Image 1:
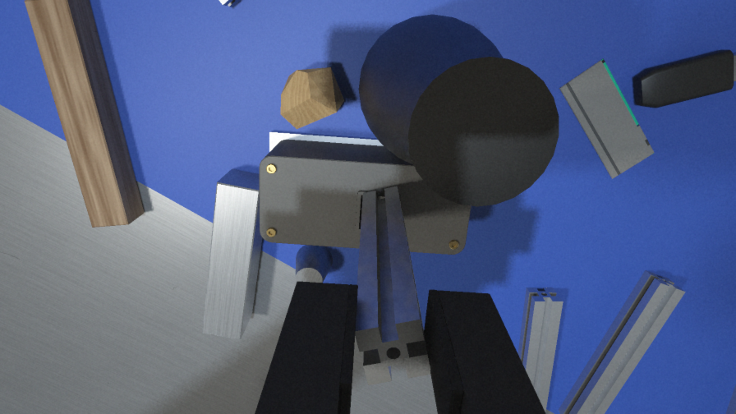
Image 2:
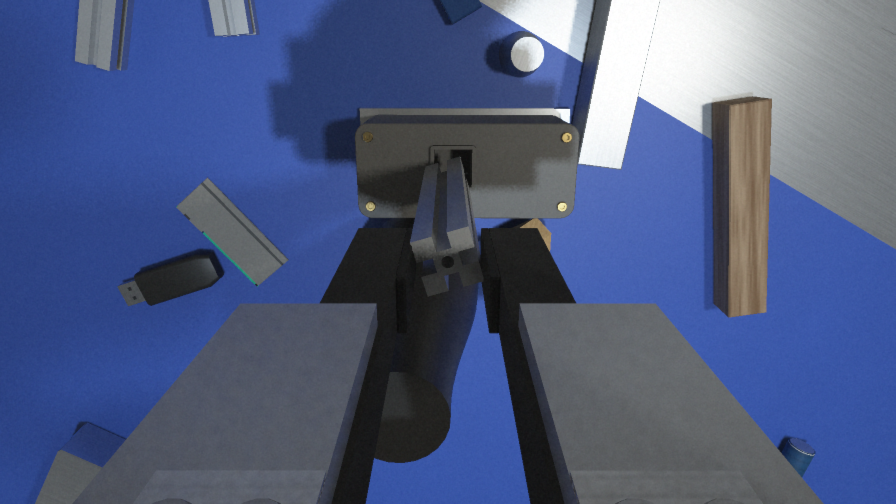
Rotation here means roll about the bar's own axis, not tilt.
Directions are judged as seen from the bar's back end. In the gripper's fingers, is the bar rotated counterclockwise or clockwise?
Counterclockwise
